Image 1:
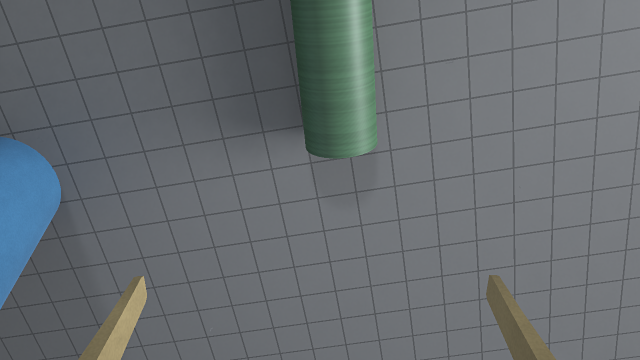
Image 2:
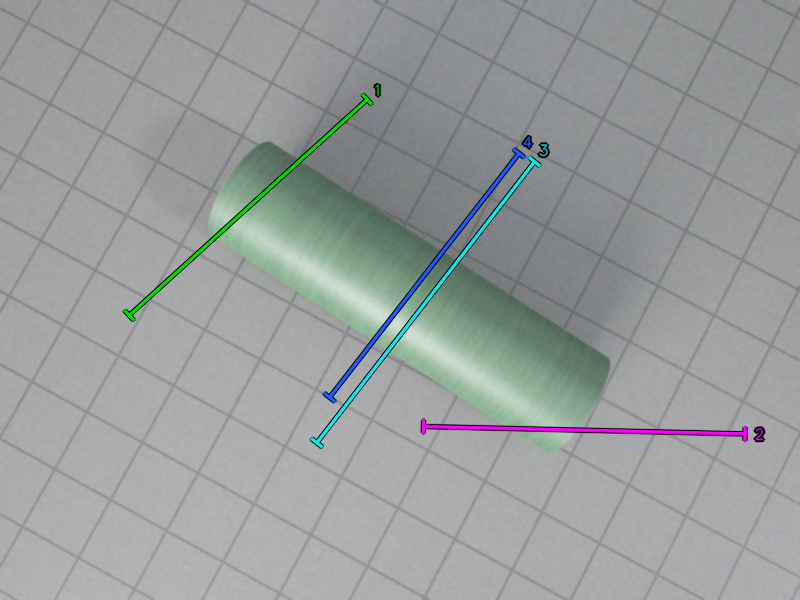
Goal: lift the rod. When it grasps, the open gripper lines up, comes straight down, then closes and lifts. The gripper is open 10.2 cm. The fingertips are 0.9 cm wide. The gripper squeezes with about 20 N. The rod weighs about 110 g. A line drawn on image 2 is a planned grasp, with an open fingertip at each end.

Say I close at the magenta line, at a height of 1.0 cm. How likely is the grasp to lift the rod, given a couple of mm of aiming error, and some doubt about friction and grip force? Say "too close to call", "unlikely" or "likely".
unlikely

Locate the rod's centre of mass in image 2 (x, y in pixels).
[407, 296]
